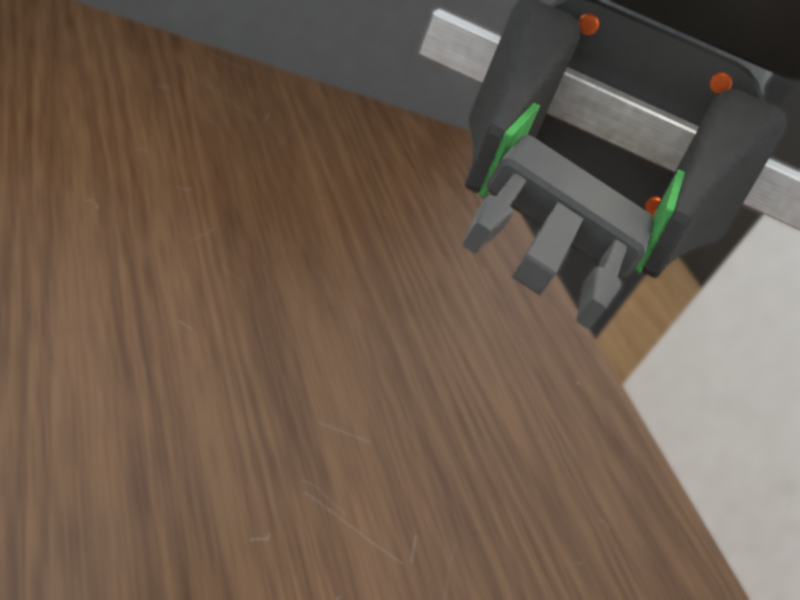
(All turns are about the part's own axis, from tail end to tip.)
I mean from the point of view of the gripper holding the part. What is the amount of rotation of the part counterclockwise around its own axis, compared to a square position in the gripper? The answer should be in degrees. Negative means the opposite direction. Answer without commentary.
9
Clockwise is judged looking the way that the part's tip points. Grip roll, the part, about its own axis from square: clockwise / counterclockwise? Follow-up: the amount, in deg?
counterclockwise, 9 deg
